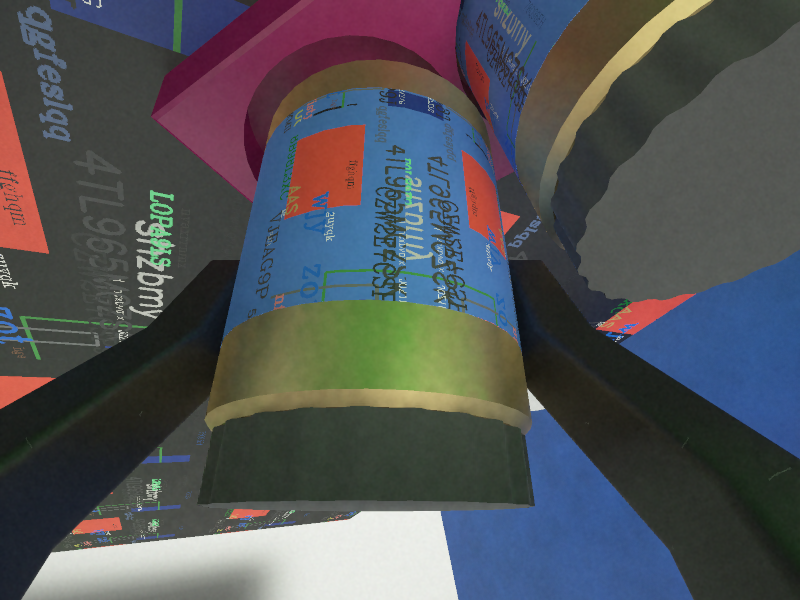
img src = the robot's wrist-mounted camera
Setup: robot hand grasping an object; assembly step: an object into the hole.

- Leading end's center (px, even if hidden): [380, 162]
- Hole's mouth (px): [356, 153]
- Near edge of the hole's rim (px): [330, 37]
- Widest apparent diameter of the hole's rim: 216 px
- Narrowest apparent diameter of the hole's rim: 194 px
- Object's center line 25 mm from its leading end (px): [378, 227]
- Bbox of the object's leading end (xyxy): [277, 63, 481, 225]
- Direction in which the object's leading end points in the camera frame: [0.00, -0.88, 0.48]
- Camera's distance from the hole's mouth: 14.1 cm
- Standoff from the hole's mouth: 11 mm
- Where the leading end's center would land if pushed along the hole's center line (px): [375, 141]
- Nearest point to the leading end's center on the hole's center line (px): [360, 174]

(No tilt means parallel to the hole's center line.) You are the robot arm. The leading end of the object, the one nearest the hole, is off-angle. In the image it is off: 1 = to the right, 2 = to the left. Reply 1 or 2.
1

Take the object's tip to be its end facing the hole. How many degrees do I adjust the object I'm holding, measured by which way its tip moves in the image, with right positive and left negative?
-10°

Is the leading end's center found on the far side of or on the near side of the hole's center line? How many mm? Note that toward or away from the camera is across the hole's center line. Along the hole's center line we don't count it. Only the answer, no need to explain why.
Near side, 3 mm

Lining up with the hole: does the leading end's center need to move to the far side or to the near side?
Far side

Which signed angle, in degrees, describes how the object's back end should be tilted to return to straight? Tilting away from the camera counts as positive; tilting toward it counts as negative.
-6°

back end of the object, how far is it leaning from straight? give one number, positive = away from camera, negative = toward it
+6°
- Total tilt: 12°
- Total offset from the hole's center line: 7 mm
